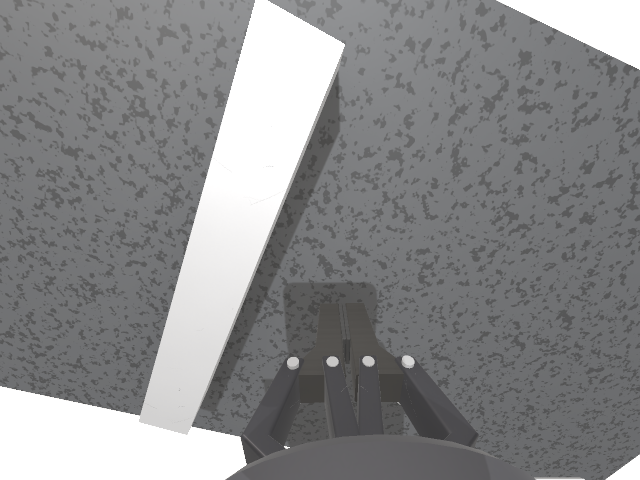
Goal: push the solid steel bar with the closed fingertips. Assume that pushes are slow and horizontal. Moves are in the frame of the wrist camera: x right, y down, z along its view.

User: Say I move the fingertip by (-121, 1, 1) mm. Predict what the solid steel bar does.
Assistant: It slides, and turns clockwise by about 30° (seen from above).

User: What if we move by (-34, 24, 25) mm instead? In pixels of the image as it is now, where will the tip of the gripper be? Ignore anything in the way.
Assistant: (285, 340)

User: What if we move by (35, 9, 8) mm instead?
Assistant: (401, 326)
